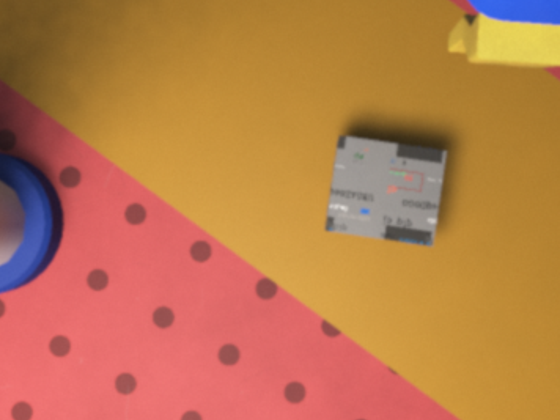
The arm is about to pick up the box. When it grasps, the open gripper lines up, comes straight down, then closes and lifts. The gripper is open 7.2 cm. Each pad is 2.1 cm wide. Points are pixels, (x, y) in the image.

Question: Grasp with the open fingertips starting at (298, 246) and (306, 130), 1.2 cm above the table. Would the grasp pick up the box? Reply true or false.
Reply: false
